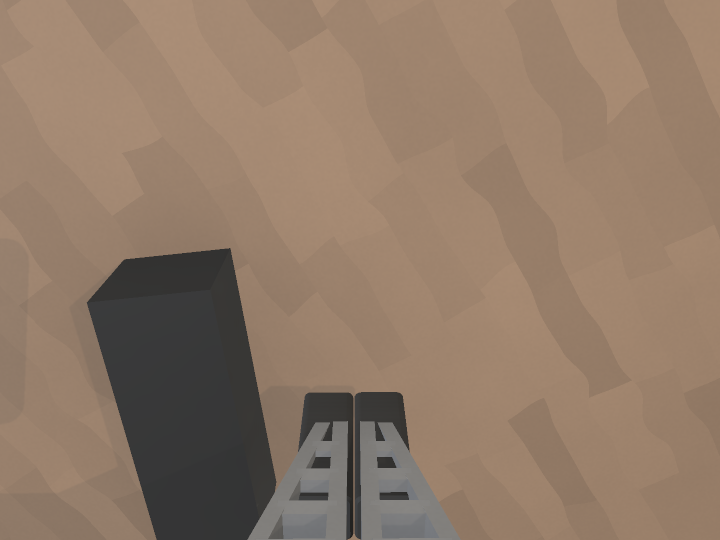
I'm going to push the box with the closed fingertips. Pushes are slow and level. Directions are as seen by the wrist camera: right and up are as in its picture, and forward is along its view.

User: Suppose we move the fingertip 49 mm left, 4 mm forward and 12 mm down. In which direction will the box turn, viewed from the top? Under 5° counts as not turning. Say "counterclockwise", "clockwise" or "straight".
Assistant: clockwise

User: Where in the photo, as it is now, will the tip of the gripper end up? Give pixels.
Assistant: (119, 461)

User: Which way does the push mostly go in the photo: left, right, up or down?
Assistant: left

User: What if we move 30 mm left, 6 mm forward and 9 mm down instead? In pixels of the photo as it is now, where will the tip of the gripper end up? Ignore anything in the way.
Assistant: (212, 447)

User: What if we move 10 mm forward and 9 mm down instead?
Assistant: (354, 441)
